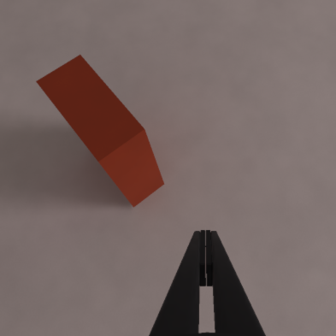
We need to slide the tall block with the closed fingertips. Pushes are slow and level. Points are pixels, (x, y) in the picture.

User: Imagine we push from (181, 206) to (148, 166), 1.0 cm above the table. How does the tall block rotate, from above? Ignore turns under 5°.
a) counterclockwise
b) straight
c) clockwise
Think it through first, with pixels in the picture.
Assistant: In the picture, it goes mostly up.
The center of mass is at (110, 141). Projected to the push's height, it's at (122, 161).
The push's line passes right of the center of mass.
Pushing up, right of the center of mass, turns it counterclockwise.
Answer: a
